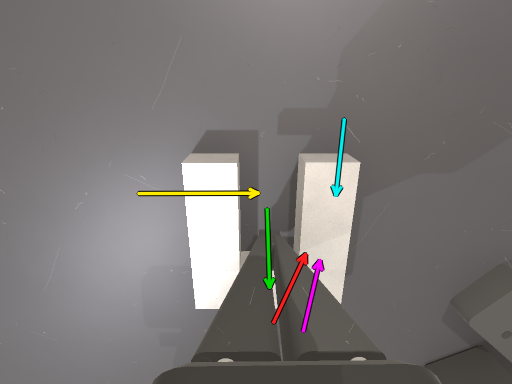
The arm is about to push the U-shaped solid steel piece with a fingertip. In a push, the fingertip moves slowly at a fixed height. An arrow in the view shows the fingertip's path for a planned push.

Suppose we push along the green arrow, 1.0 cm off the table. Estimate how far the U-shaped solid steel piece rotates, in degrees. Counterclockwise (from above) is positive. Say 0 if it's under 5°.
0
